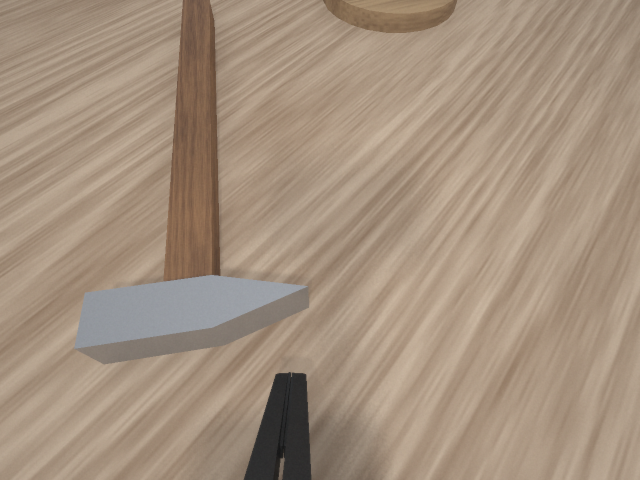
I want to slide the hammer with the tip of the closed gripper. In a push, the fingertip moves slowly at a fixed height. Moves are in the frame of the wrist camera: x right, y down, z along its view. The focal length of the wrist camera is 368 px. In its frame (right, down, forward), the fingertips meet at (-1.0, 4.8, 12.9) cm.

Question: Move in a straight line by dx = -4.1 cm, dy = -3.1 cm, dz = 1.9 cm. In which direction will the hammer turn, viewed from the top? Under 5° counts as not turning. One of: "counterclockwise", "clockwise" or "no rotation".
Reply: no rotation

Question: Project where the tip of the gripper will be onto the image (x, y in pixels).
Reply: (193, 281)
